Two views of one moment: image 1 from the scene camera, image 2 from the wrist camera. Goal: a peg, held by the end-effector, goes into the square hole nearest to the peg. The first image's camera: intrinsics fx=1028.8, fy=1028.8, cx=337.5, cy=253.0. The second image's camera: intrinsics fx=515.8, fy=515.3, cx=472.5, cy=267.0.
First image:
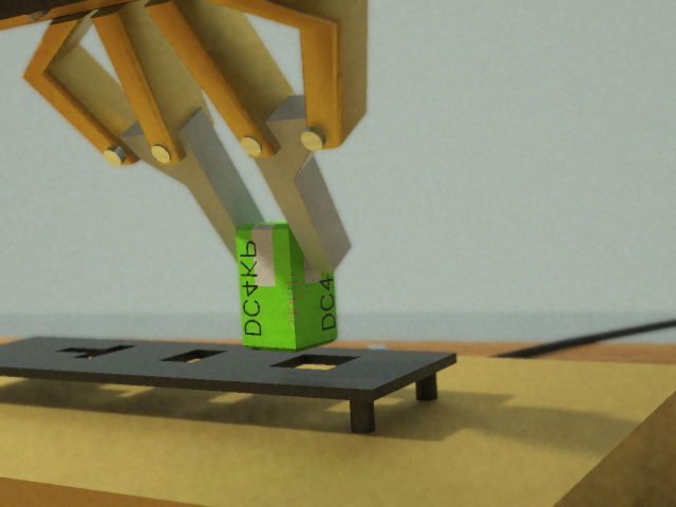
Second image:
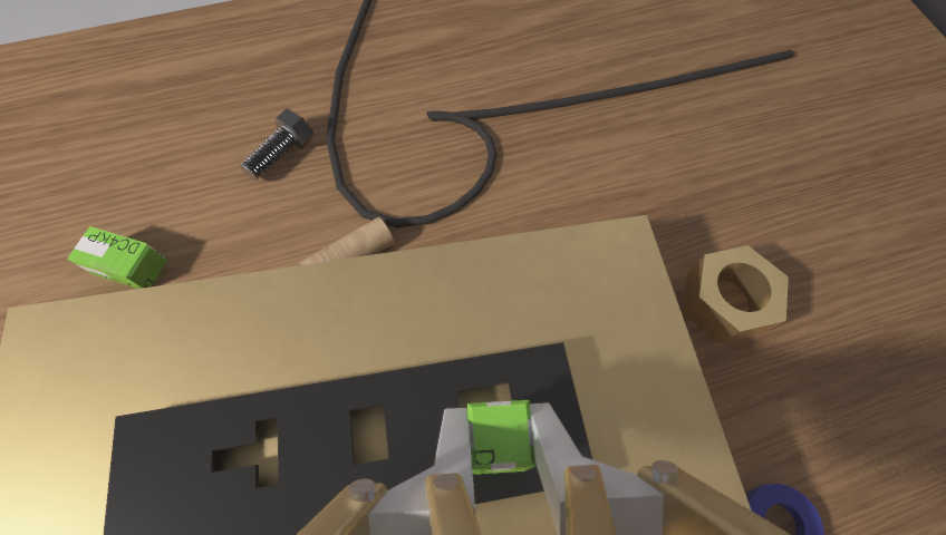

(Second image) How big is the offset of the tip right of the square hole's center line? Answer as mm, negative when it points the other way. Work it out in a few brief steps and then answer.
Tip at [494, 444], square hole at [487, 413]
Gap along the axis ≈ 5.3 mm
Pushed straight in, it lands at [493, 446]
Its miss has a component of 5.7 px right
Scale that way ≈ 3.39 px/mm
Offset = 5.7 / 3.39 = 1.7 mm
So: 1.7
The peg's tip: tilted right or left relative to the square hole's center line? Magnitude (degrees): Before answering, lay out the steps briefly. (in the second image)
Tip at [494, 444]
20 mm back along its center line: [499, 437]
If it were straight, that would be at [499, 437]
The difference has a component of 0.0 px right
At about 4.06 px/mm, that's 0.0 / 4.06 = 0.0 mm
Its upper end leans asin(0.0 / 20) = 0° that way
So: 0 degrees
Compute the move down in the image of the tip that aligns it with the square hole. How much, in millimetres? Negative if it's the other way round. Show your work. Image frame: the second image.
Tip at [494, 444], square hole at [487, 413]
Gap along the axis ≈ 5.3 mm
Pushed straight in, it lands at [493, 446]
Its miss has a component of 33.2 px down in the image
Scale that way ≈ 3.53 px/mm
Offset = 33.2 / 3.53 = 9.4 mm
So: -9.4
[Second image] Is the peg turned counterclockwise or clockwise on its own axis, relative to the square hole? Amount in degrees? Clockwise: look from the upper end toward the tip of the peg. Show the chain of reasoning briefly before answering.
Across its tip, its midline runs from [471, 446] to [517, 443]
Matched to the square hole, that would run from [472, 448] to [516, 440]
So it's rolled about 6° clockwise
So: 6 degrees clockwise
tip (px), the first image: [291, 346]
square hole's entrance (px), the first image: [315, 361]
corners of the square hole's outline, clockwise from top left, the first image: [267, 366], [304, 354], [361, 356], [326, 369]
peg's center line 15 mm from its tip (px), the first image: [287, 278]
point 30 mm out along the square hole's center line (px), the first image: [307, 231]
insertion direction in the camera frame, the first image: [0.06, 1.00, 0.08]
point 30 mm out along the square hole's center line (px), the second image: [492, 394]
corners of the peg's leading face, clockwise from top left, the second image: [470, 422], [515, 419], [519, 467], [473, 470]
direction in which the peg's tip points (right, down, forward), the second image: [-0.02, 0.41, 0.91]
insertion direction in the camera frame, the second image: [-0.02, 0.41, 0.91]
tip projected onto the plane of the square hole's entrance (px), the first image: [292, 369]
